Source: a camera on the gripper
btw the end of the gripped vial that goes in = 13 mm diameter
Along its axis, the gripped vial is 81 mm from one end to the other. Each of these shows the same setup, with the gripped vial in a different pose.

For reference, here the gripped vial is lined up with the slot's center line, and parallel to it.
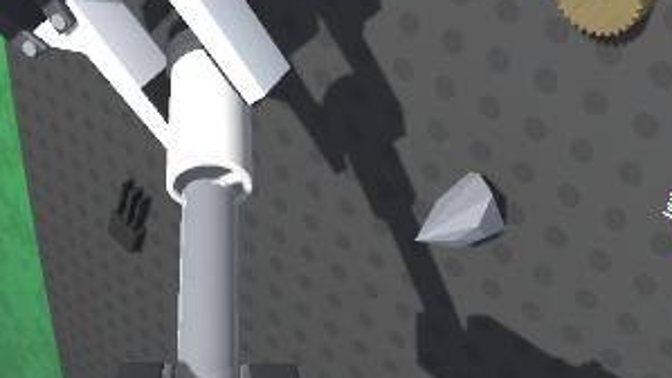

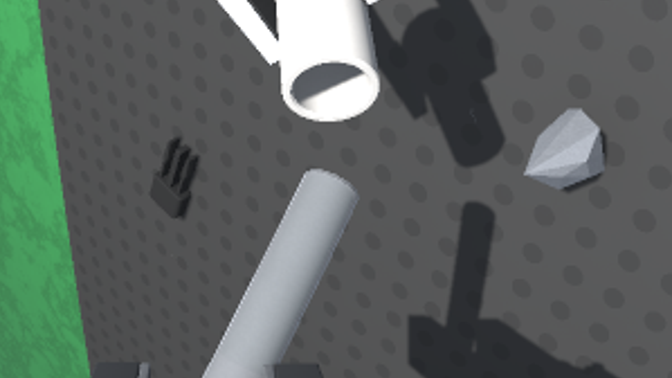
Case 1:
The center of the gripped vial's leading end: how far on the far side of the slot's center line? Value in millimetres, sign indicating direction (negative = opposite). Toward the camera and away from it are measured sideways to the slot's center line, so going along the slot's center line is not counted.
16.8
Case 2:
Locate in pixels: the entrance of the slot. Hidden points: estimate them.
[331, 90]
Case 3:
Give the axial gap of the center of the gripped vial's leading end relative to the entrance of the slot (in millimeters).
12.0 mm

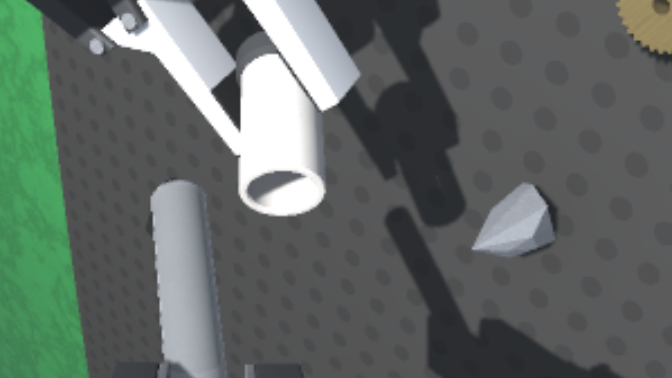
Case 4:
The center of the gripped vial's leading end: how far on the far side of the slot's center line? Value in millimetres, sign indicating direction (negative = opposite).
0.4
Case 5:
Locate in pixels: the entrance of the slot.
[282, 192]
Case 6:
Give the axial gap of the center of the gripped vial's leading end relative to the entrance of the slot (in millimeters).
1.2 mm

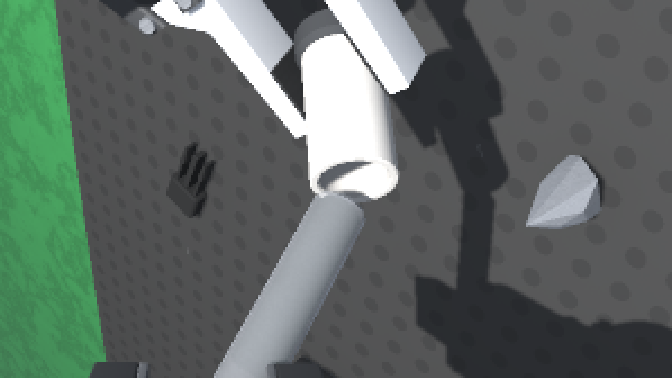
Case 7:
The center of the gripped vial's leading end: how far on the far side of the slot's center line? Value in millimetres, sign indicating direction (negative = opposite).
3.1
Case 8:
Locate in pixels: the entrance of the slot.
[354, 181]
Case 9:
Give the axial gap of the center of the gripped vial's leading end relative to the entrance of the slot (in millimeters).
4.7 mm

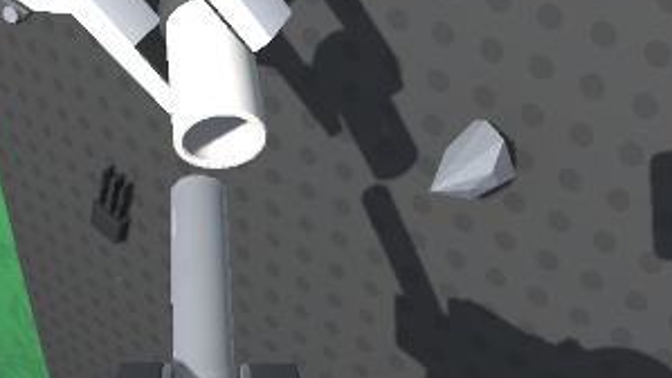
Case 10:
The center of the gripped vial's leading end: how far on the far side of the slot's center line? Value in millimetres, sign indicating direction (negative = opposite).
16.0
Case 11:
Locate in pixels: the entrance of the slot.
[220, 141]
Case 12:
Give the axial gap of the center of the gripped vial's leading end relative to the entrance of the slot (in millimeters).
0.8 mm

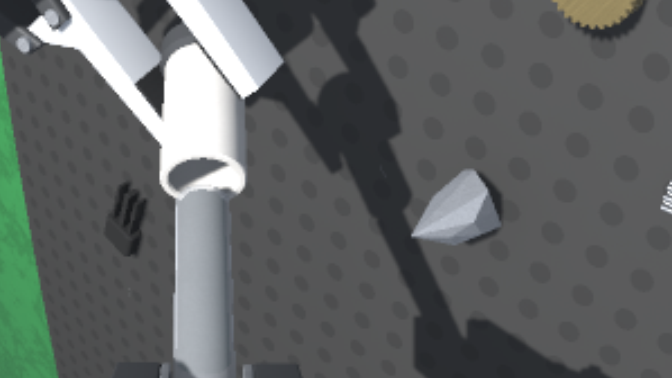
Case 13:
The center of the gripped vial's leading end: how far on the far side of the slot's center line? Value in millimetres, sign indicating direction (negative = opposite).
4.4
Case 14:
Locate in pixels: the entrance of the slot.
[203, 180]
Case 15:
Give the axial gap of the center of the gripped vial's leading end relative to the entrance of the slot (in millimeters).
2.4 mm
